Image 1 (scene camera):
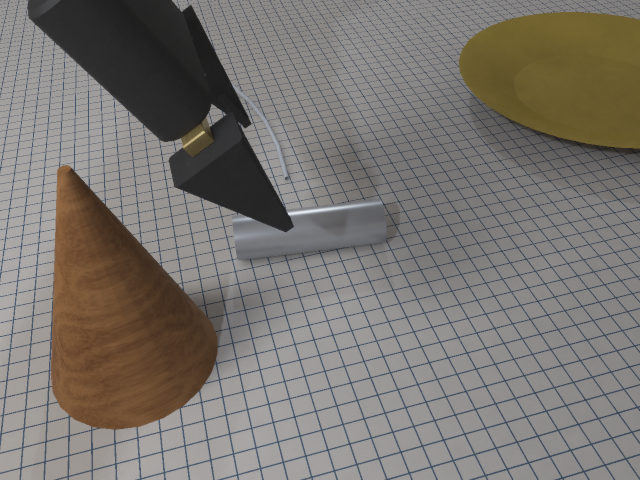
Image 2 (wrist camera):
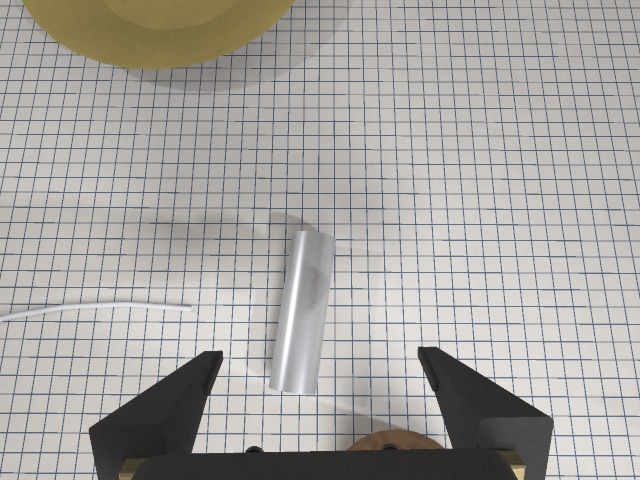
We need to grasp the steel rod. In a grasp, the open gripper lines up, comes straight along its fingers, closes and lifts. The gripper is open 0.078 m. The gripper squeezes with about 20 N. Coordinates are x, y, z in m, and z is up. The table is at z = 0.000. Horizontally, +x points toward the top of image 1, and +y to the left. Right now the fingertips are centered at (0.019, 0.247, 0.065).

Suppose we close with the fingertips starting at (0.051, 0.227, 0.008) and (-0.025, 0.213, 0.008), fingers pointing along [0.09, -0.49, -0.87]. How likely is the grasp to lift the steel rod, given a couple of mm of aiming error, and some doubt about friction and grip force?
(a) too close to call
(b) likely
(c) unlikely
b
